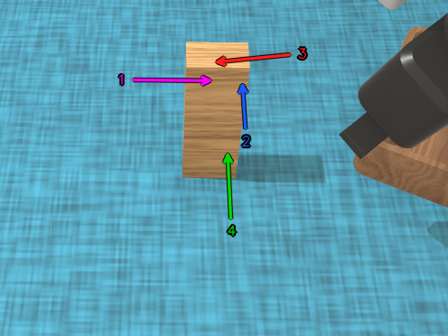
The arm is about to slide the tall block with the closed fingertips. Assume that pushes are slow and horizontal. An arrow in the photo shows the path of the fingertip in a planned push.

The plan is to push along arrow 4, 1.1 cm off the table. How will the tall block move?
It slides, and turns counterclockwise by about 40° (seen from above).

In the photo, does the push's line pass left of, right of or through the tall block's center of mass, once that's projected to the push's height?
Right of it

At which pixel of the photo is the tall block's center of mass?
(212, 115)

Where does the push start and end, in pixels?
From (230, 218) to (227, 155)
